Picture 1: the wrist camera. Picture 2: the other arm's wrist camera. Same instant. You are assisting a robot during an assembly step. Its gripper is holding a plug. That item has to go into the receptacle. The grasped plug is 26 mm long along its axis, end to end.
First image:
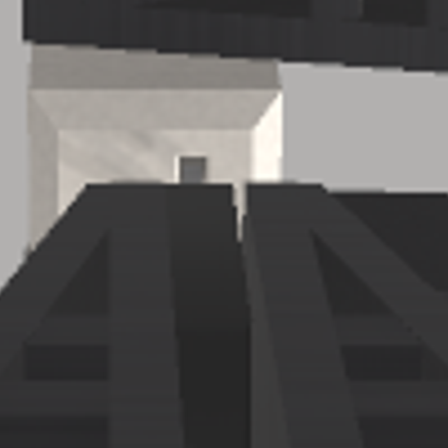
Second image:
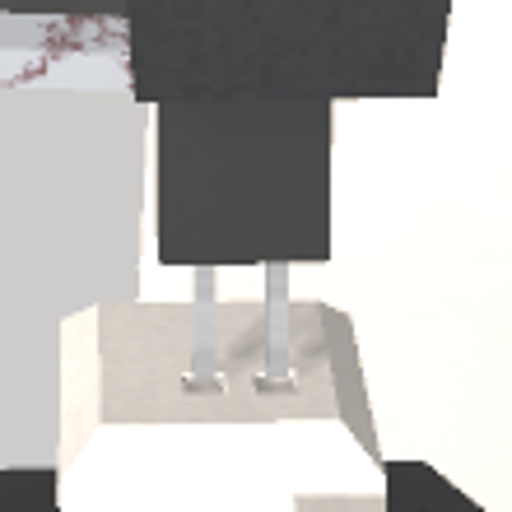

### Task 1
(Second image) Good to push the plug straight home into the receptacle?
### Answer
Yes. It's lined up and straight, so push it straight in.
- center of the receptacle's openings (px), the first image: [191, 196]
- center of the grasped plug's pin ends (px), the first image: [191, 199]
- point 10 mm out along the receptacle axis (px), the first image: [197, 261]
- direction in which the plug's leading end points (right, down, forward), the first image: [-0.01, -0.20, 0.98]
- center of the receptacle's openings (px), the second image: [240, 382]
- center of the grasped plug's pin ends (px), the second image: [240, 373]
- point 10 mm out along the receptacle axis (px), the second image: [241, 196]
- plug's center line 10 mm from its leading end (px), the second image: [241, 186]
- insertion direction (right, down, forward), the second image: [0.01, 0.93, 0.37]
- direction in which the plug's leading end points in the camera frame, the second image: [0.01, 0.93, 0.37]
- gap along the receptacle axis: 0.5 mm
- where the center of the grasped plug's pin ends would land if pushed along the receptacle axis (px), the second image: [240, 382]
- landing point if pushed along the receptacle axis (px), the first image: [191, 196]
